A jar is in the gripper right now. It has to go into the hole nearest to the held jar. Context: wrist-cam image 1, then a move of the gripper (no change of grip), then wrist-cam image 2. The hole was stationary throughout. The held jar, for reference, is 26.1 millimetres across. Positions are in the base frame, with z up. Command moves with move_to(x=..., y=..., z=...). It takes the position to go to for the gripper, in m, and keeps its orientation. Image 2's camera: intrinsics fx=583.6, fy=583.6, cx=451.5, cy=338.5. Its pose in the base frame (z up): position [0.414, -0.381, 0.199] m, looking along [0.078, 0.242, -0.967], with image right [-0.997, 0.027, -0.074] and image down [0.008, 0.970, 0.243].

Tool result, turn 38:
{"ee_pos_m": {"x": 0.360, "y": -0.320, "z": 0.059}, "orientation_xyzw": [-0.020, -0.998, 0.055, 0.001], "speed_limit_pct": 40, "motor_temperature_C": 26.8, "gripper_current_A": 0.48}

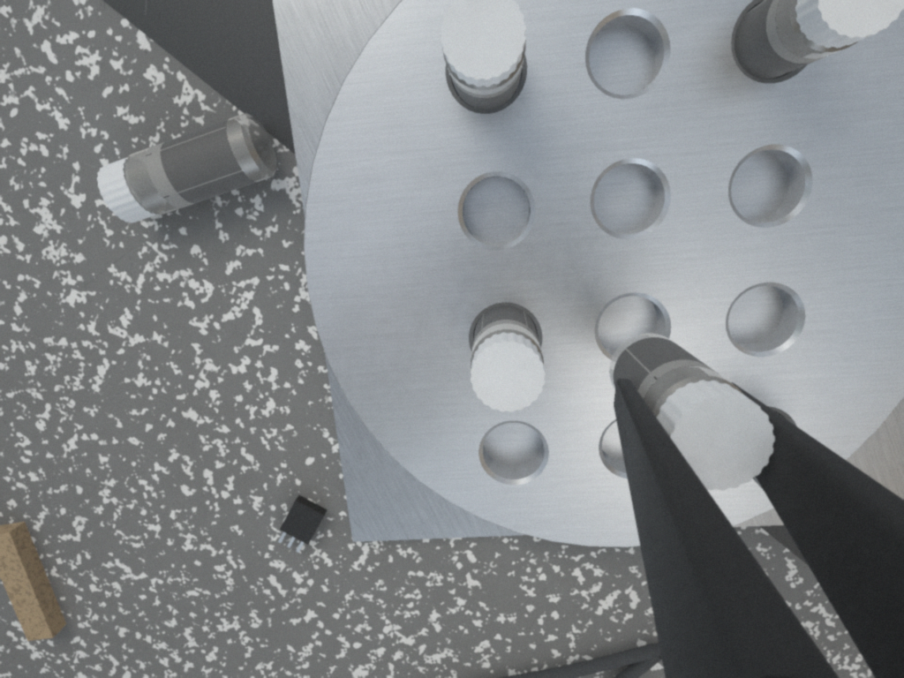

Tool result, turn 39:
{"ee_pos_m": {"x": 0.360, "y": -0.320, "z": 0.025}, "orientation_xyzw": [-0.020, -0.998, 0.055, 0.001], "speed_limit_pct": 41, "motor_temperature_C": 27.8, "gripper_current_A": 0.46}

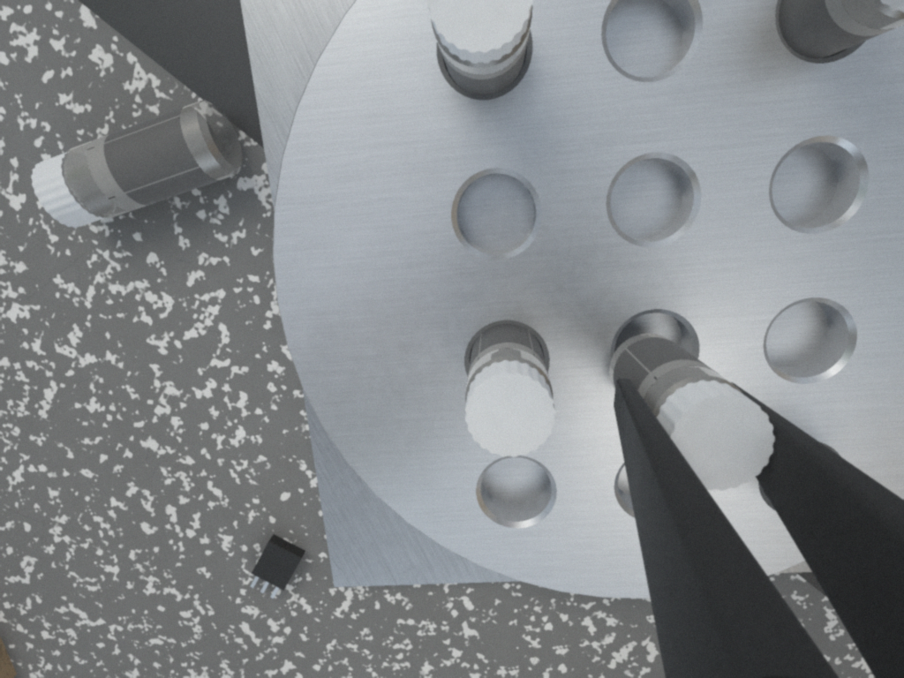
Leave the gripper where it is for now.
move_to(x=0.360, y=-0.320, z=0.025)

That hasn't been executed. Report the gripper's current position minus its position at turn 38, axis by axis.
{"x": 0.000, "y": 0.000, "z": -0.034}
